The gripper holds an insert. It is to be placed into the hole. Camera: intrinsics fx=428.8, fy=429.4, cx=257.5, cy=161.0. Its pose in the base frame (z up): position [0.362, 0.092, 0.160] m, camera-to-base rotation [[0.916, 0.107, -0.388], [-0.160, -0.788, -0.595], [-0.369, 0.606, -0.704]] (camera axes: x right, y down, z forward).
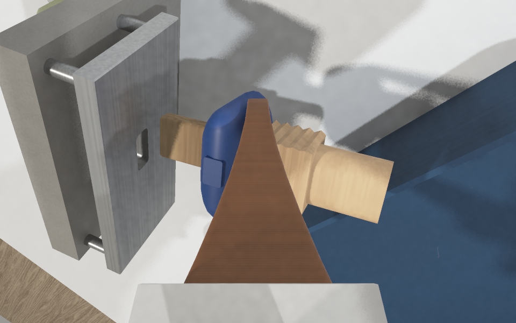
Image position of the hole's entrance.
(142, 149)

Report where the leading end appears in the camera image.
(164, 134)

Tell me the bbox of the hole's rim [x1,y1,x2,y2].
[135, 126, 148, 172]

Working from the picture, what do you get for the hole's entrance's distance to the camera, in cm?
16.2 cm

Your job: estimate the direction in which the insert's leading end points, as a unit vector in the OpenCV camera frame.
[-0.93, -0.25, 0.29]

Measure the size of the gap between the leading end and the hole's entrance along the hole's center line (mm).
5.6

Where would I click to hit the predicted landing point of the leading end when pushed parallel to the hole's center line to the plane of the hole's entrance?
(150, 129)

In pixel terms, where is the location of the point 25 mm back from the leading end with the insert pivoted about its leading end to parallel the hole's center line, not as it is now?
(226, 159)

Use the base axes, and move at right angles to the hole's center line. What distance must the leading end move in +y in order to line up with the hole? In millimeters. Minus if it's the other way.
-5.4

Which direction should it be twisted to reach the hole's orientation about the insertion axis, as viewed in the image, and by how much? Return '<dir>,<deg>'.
counterclockwise,16

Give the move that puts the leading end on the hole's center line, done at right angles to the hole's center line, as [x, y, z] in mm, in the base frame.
[-1.9, -5.4, 5.7]

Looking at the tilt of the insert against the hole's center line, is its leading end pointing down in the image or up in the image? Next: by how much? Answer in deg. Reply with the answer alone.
6° down

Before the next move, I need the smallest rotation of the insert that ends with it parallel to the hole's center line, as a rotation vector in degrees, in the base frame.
[0, 0, -9]

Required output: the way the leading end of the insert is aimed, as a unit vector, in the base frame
[-0.99, 0.17, -0.01]

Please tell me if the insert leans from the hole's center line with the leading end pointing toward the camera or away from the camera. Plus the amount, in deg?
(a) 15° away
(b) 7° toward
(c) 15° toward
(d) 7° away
d

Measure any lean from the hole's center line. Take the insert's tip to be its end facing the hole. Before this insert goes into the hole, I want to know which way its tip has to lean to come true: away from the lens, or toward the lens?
Toward the lens

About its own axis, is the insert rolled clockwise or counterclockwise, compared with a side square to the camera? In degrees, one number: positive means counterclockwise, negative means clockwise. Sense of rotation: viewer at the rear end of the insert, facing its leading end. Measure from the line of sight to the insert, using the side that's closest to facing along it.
27

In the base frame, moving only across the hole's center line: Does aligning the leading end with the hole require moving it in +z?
yes

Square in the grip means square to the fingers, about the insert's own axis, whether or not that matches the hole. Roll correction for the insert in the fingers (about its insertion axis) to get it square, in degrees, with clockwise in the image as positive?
-16°

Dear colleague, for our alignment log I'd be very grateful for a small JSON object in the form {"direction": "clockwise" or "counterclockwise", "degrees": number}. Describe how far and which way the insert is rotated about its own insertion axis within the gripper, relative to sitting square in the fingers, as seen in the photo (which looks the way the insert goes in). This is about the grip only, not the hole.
{"direction": "clockwise", "degrees": 16}

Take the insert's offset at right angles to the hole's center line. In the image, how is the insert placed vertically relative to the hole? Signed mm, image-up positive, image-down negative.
+8.1 mm

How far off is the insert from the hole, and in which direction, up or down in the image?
8.1 mm up
